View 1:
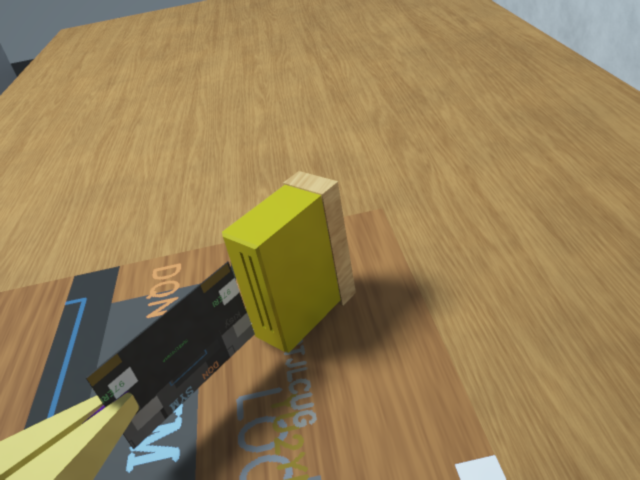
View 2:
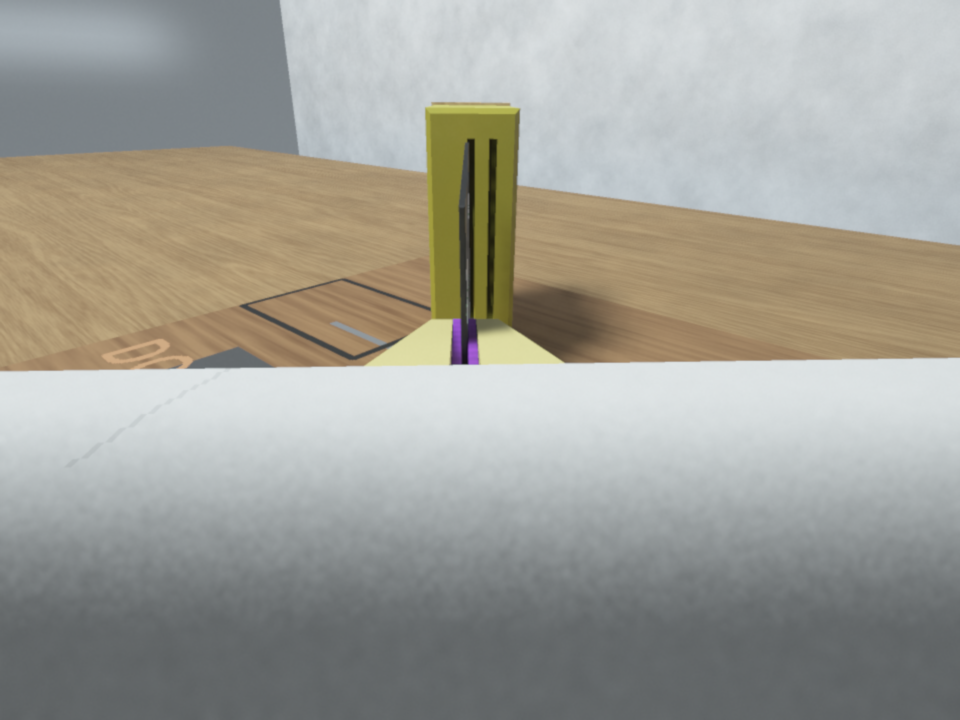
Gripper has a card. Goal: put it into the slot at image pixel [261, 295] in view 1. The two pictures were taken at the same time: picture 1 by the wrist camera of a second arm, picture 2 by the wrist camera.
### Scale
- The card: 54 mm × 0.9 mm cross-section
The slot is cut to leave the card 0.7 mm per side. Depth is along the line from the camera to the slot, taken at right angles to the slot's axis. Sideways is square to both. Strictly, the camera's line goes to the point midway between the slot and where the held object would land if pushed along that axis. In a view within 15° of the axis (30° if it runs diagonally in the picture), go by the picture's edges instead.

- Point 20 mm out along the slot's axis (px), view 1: (235, 319)
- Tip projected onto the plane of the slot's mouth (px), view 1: (251, 291)
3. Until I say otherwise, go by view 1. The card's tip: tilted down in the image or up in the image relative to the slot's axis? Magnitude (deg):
0 degrees
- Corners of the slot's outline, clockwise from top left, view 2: (489, 138), (497, 138), (493, 319), (486, 319)
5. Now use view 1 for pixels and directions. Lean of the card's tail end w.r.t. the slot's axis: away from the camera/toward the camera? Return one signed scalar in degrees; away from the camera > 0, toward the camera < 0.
1
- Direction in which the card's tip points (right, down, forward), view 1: [0.62, -0.56, 0.55]
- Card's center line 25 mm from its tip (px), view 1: (208, 329)
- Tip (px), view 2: (467, 240)
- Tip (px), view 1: (242, 299)
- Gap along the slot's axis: 7.4 mm
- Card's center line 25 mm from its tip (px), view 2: (467, 265)
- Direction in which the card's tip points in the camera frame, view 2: [-0.01, -0.45, 0.89]
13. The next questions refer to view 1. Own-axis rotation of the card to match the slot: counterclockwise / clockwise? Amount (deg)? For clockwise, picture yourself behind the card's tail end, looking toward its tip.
1 degree clockwise
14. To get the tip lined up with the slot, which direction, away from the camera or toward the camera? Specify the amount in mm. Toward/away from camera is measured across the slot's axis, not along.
5.0 mm toward
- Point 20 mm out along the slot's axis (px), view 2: (494, 252)
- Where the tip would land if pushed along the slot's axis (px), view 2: (467, 234)
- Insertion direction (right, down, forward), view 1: [0.61, -0.54, 0.57]
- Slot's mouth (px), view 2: (491, 235)
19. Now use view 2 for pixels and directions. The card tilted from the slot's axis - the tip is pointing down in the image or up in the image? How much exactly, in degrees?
1 degree up
